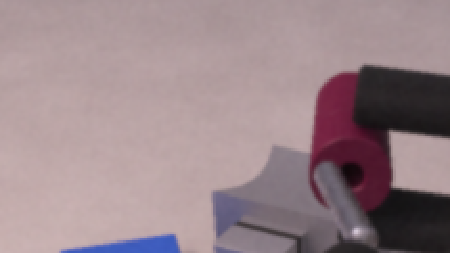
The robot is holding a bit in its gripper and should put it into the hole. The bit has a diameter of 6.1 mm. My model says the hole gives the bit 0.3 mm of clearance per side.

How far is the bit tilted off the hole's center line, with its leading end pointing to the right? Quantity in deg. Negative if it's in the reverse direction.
-13

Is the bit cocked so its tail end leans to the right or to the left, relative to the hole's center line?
right

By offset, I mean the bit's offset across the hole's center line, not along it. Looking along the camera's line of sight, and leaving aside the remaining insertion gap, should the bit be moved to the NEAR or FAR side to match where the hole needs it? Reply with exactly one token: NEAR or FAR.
FAR

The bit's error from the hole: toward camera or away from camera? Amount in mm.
Toward camera, 5 mm.

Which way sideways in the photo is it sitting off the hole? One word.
left

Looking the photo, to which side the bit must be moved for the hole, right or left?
Right

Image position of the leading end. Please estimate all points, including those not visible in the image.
(326, 173)

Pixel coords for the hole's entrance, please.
(350, 177)

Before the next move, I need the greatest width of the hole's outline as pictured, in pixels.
28

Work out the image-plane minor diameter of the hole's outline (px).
25

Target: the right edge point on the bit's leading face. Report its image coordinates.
(337, 172)

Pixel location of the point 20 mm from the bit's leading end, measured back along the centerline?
(346, 209)

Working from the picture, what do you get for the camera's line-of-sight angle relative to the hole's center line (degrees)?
23

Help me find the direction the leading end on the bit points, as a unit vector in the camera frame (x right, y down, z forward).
[-0.23, -0.47, 0.85]

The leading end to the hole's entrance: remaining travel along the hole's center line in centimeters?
1.1 cm

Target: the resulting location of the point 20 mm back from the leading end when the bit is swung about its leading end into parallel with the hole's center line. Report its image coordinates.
(324, 210)

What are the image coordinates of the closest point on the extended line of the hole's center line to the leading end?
(350, 196)

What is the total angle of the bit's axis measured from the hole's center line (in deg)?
13
